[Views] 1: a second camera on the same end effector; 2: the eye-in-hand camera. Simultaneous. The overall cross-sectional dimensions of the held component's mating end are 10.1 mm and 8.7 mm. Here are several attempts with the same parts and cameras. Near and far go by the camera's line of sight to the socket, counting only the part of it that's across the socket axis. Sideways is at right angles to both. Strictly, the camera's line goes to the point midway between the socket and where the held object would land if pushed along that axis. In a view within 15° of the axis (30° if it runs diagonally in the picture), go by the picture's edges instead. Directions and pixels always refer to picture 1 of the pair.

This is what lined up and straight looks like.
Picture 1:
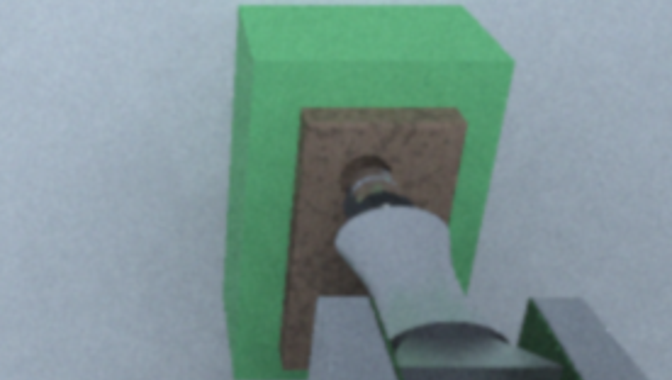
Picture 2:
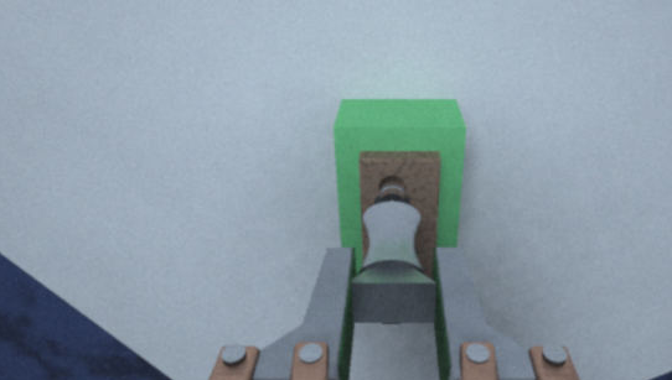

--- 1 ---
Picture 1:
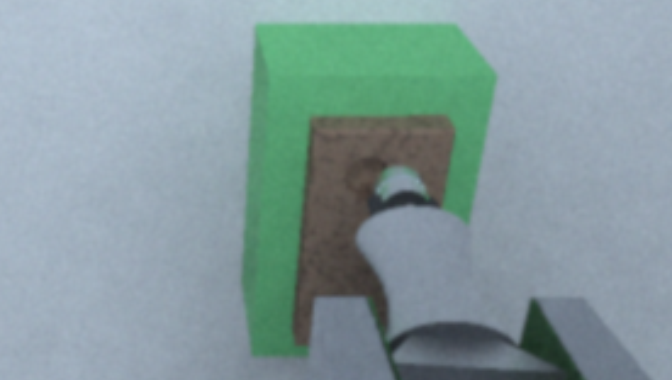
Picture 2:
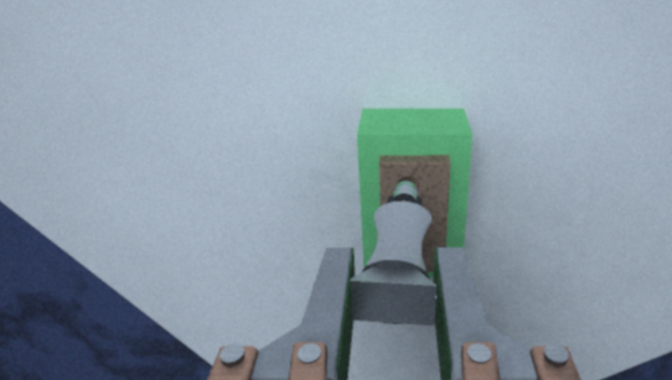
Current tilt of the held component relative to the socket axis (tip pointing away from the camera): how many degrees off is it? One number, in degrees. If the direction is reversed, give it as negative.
2
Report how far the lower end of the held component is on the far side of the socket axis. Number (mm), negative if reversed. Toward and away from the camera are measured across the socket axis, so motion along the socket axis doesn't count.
-11.8
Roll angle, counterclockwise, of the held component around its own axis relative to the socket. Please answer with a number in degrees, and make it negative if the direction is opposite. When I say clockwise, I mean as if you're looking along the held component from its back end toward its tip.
-1
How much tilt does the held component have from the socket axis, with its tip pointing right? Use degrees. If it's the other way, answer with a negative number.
4
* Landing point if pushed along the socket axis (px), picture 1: (369, 124)
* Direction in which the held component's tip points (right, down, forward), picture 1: [0.09, -0.48, 0.87]

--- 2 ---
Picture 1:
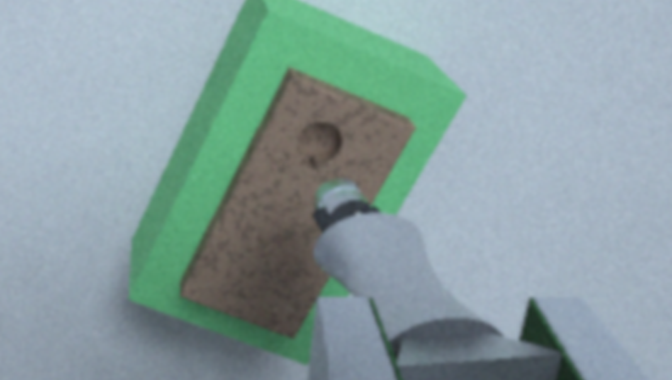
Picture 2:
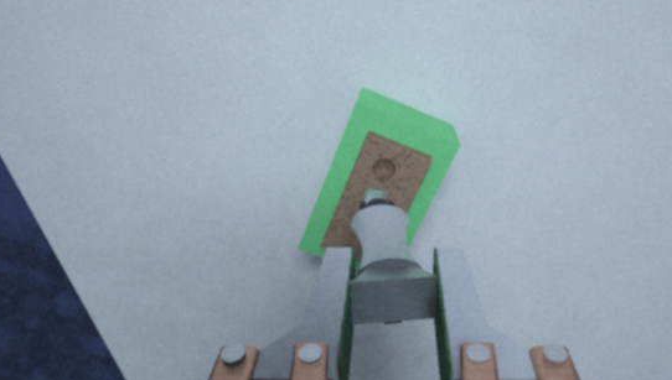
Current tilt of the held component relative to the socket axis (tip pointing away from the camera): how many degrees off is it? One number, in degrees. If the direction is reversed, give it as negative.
-6
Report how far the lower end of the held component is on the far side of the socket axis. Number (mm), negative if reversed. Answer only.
-1.4
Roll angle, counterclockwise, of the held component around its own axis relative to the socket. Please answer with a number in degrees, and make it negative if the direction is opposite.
23
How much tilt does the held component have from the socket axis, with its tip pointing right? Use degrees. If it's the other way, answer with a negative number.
-6
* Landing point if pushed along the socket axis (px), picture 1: (311, 140)
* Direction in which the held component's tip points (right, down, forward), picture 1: [-0.12, -0.43, 0.90]
